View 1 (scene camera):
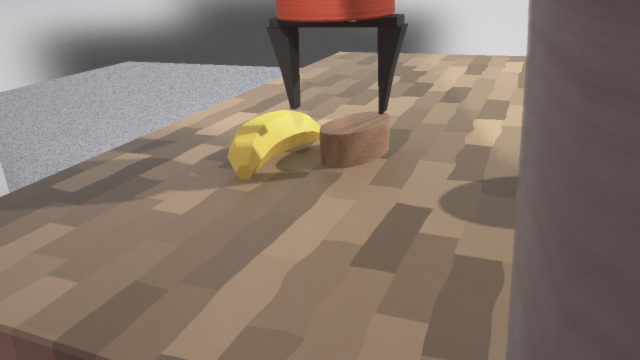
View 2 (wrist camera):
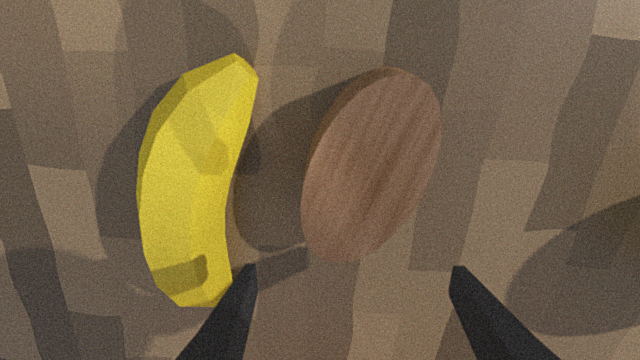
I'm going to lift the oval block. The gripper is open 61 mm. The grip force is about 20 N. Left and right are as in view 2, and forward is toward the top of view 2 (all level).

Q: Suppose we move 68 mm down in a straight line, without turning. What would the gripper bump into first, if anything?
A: The table
